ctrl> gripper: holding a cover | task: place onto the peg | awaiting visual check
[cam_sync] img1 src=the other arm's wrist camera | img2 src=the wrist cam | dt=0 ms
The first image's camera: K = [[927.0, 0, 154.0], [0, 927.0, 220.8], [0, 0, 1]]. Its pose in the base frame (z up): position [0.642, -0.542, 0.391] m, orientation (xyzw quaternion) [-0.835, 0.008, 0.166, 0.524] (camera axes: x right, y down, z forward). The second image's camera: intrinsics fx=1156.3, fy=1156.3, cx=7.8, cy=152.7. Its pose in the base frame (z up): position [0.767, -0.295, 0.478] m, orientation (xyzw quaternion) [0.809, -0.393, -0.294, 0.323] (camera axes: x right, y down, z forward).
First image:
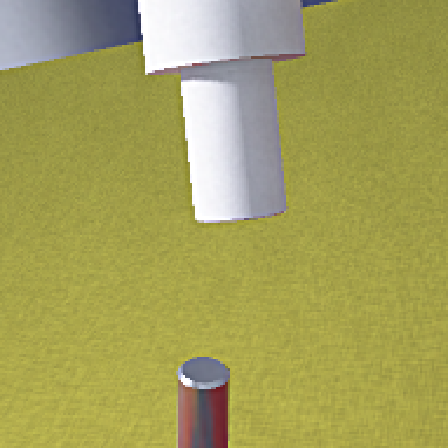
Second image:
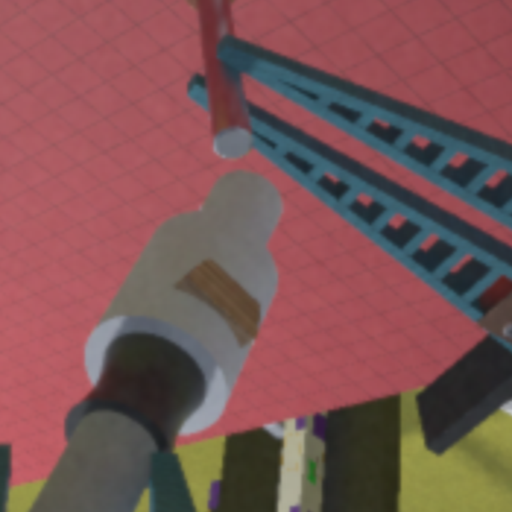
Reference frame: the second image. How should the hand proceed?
Tilt the cover's rear end 20° right and 9° farther from the camera, pivoting on its leading end. Shift the cover 1 mm left and 7 mm farther from the camera. Then slide it straight on.
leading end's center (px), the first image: (241, 215)
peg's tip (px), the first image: (203, 369)
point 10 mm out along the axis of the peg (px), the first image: (204, 320)
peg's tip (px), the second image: (233, 145)
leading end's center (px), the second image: (247, 200)
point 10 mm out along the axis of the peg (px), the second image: (237, 172)
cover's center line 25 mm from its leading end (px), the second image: (210, 270)
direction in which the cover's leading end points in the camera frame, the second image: [0.43, -0.49, 0.76]
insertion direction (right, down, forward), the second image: [0.07, -0.60, 0.80]
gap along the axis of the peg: 28 mm
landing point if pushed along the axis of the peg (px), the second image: (235, 121)
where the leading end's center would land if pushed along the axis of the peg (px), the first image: (236, 358)
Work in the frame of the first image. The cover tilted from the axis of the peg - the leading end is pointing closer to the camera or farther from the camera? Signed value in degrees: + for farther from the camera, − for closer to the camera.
-21
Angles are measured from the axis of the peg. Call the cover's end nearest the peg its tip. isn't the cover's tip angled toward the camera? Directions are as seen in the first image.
yes
